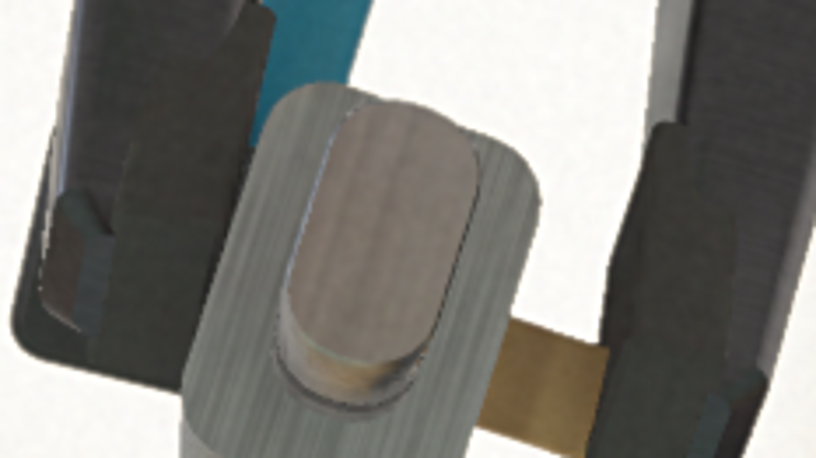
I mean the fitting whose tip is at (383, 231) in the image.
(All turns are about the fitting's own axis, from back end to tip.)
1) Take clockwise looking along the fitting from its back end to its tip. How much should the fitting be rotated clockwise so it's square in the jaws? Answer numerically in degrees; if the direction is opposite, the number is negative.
5
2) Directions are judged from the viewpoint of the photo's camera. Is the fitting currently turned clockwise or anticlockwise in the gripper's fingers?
Clockwise
